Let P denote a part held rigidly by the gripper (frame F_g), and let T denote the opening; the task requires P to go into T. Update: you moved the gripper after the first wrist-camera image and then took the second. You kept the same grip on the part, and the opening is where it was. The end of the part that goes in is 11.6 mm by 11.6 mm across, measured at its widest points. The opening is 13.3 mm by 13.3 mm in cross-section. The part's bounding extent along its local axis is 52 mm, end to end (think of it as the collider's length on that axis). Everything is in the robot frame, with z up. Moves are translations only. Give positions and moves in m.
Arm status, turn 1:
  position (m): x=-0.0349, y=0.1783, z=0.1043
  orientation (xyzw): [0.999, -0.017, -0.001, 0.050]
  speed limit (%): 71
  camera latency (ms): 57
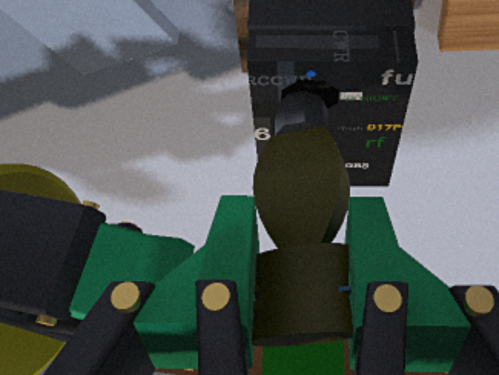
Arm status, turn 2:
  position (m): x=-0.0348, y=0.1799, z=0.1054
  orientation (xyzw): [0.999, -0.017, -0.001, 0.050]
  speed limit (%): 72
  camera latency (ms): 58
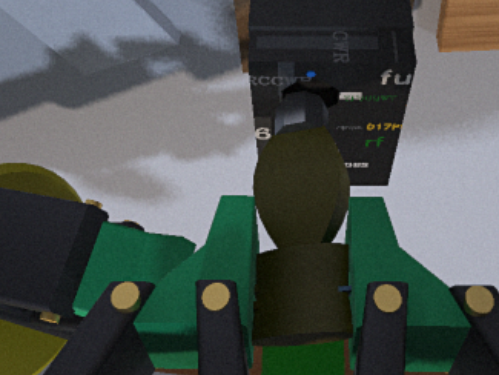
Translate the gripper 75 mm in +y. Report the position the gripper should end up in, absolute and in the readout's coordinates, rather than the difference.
x=-0.0348, y=0.2549, z=0.1054
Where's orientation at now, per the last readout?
[0.999, -0.017, -0.001, 0.050]
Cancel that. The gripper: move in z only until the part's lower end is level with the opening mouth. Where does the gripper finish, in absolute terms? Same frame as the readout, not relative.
x=-0.0348, y=0.1799, z=0.1034
